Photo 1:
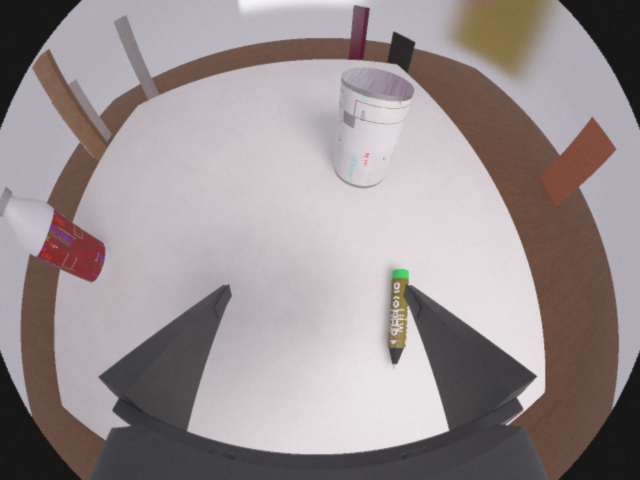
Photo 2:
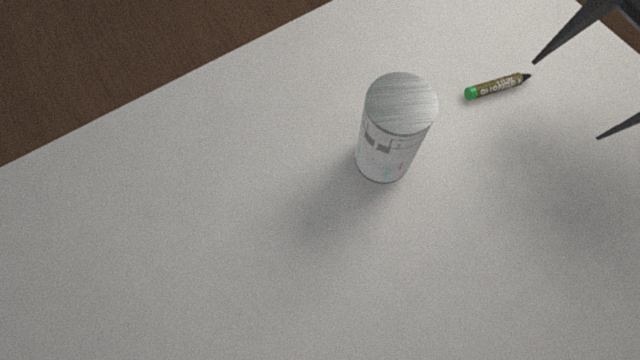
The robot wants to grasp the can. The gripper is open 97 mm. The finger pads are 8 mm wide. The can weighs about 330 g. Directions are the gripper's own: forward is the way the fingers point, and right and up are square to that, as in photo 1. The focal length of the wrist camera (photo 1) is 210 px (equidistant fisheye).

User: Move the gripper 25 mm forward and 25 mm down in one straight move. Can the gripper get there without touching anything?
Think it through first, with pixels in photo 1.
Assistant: Path of the gripper's tip: [317, 293] to [317, 301]
Height above the table: 84 mm to 49 mm
Nothing is in the way.
Answer: Yes
